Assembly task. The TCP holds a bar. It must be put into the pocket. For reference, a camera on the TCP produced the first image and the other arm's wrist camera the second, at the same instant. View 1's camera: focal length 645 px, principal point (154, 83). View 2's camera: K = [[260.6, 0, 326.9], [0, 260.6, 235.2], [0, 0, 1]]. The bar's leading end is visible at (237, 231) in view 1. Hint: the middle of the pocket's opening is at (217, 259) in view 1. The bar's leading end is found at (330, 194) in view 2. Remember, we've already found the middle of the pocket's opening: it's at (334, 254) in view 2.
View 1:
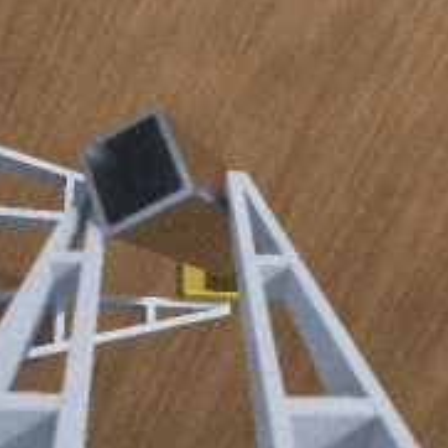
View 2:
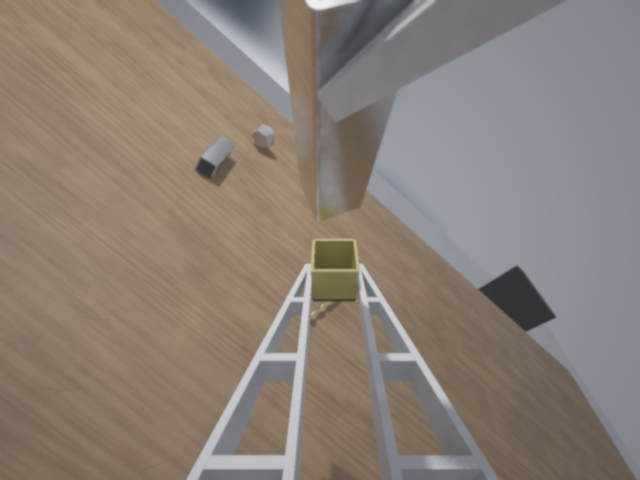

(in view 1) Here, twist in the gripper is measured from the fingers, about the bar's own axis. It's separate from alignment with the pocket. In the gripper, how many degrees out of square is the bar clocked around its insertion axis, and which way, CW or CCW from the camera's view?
23° CCW

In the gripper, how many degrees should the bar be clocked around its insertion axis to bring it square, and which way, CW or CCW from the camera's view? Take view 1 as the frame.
23° CW

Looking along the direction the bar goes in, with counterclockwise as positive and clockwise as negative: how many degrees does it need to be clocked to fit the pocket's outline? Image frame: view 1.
-22°

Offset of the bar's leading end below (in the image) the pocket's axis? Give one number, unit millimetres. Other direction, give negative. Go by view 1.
-2

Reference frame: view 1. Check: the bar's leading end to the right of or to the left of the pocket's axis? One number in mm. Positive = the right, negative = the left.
0

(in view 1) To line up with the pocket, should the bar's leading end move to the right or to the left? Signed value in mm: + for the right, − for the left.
0

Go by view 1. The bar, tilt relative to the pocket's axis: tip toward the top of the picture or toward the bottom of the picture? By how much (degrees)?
1° up
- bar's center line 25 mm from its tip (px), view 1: (209, 214)
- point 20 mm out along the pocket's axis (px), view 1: (228, 248)
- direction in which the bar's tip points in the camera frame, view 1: [0.40, 0.36, 0.84]
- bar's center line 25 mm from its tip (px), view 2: (333, 153)
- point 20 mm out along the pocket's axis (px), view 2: (335, 222)
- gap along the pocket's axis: 35 mm
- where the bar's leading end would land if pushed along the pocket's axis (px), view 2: (330, 254)
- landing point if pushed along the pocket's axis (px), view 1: (217, 252)
